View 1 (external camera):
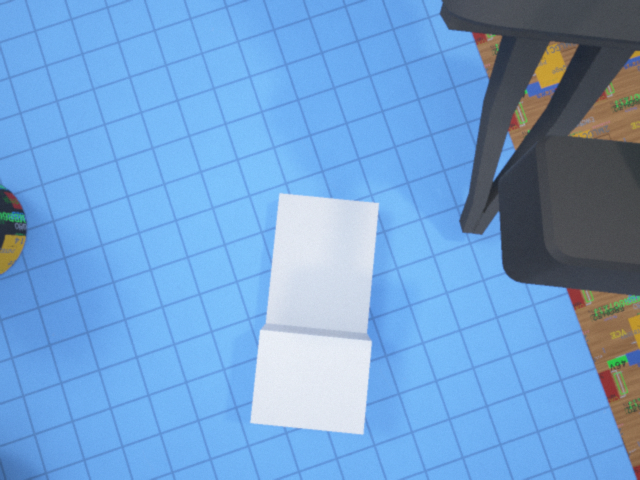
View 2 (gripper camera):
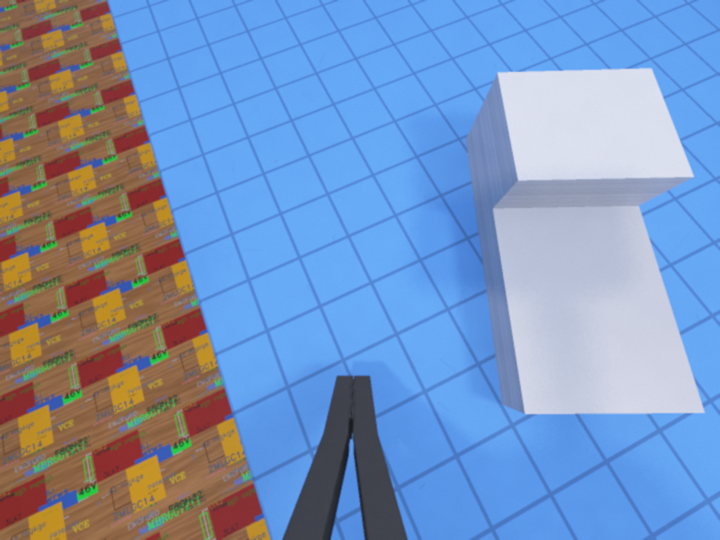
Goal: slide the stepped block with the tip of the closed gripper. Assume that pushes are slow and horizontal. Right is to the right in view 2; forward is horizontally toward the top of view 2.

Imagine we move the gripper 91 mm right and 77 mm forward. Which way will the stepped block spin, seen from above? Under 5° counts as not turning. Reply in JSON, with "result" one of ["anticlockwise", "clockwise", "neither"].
{"result": "neither"}

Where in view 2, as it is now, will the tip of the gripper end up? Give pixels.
(560, 199)

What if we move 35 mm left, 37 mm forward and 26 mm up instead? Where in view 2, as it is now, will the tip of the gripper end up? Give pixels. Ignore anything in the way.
(240, 273)

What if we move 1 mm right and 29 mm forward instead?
(355, 308)

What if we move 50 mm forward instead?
(354, 258)

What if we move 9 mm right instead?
(377, 386)
